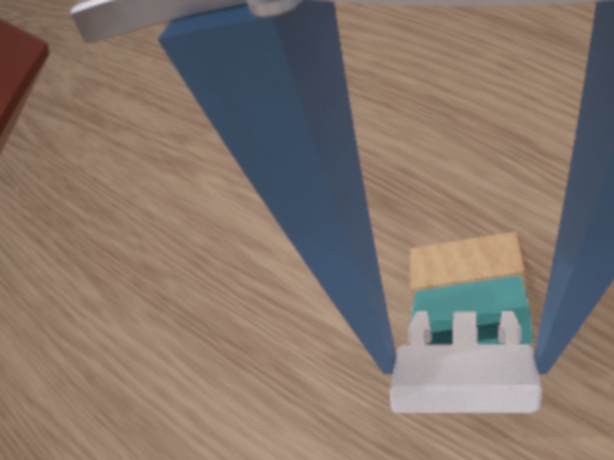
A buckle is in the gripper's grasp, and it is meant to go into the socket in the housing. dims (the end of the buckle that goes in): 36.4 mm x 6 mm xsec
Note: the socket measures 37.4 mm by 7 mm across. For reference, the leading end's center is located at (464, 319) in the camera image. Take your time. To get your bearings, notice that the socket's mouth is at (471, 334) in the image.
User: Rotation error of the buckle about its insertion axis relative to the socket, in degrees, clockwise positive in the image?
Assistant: +10
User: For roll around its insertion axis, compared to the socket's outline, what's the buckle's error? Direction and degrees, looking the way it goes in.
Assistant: Clockwise 10°
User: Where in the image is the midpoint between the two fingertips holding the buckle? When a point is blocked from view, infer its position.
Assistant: (465, 368)
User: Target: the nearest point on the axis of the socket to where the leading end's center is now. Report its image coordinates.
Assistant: (473, 362)
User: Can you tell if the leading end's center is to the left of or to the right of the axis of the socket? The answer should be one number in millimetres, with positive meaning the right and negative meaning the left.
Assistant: -2.5
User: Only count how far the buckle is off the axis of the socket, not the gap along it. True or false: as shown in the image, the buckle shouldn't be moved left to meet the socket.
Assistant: True
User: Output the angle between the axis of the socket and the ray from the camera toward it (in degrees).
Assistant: 29
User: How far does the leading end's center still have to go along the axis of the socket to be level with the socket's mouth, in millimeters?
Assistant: 20.7 mm
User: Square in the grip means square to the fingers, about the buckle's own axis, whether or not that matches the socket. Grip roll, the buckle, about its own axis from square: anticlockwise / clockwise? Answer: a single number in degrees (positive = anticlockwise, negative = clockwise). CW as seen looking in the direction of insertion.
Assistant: 0
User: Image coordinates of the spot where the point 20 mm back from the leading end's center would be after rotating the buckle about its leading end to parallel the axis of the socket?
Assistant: (465, 349)
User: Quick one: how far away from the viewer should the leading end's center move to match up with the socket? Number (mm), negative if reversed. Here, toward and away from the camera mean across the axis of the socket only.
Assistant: 17.5
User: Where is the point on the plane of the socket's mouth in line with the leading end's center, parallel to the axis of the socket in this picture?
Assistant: (464, 293)
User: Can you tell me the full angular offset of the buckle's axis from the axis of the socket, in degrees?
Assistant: 0
